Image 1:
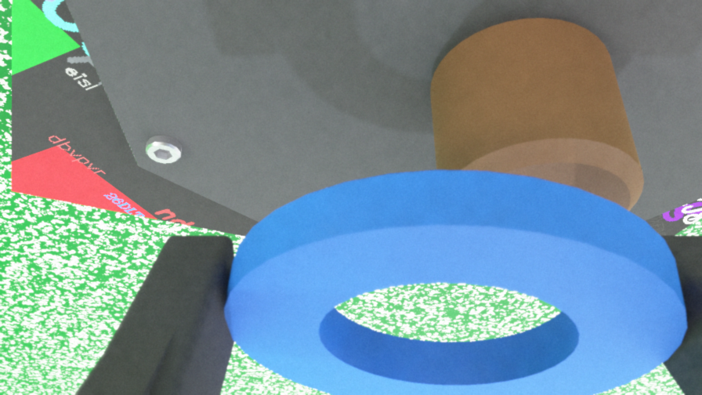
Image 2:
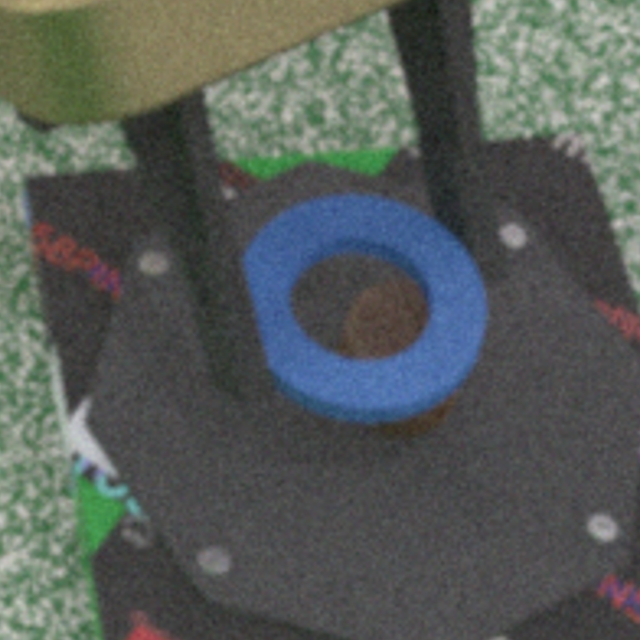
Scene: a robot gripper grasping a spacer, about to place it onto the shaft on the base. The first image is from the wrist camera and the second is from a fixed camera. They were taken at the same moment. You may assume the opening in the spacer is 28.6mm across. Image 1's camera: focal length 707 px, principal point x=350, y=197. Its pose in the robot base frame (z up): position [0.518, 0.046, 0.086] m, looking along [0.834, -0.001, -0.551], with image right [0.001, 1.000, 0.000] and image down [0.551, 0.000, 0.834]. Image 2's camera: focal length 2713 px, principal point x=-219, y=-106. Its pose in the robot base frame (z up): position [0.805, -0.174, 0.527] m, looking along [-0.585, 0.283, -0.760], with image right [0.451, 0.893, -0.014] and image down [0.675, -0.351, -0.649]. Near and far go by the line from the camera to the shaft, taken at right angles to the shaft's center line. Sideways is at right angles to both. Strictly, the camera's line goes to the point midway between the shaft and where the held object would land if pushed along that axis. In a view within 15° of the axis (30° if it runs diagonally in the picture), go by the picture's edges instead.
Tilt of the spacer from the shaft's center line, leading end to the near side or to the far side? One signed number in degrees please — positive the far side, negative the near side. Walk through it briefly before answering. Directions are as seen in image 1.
Leading end at x=445, y=293
10 mm back along its center line: x=446, y=377
If it were straight, that would be at x=452, y=377
The difference has a component of 0.7 px to the near side
At about 3.22 px/mm, that's 0.7 / 3.22 = 0.2 mm
Its back end leans asin(0.2 / 10) = 1° that way, so its leading end points to the far side
Final answer: 1

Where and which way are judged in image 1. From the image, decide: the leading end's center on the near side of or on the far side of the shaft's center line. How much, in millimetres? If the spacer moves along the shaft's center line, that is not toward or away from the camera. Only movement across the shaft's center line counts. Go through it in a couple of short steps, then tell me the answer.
Image 1: leading end at x=445, y=293, shaft at x=541, y=212
Image 2: leading end at x=357, y=313, shaft at x=410, y=329
Let g be the gap along the axis, d the offset away from image 1's camera, and s the offset to the right in image 1
s ≈ -12.7 mm
In image 1 it looks 7.6 mm out along the axis: 0.86 g + 0.51 d + 0.04 s = 7.6
In image 2 it looks -10.7 mm across the axis (right is positive): 0.89 d + 0.46 s = -10.7
Solving: g = 12.7 mm, d = -5.5 mm
Final answer: Near side, 5.5 mm

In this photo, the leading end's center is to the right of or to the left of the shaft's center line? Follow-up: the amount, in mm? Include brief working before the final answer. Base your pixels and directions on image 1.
Leading end at x=445, y=293, shaft at x=541, y=212
Gap along the axis ≈ 12.7 mm
Pushed straight on, it lands at x=438, y=202
Its miss has a component of 101.1 px left
Scale that way ≈ 7.97 px/mm
Offset = 101.1 / 7.97 = 12.7 mm
Final answer: Left, 12.7 mm

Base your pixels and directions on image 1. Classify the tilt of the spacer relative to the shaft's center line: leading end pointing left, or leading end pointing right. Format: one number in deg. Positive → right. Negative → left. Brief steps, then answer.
Leading end at x=445, y=293
10 mm back along its center line: x=446, y=377
If it were straight, that would be at x=452, y=377
The difference has a component of 6.1 px left
At about 9.23 px/mm, that's 6.1 / 9.23 = 0.7 mm
Its back end leans asin(0.7 / 10) = 4° that way, so its leading end points right
Final answer: 4
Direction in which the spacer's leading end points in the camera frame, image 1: [0.07, -0.83, 0.55]
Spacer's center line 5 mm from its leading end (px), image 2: x=360, y=301
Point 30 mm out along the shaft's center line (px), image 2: x=434, y=250
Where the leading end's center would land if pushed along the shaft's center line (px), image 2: x=348, y=346
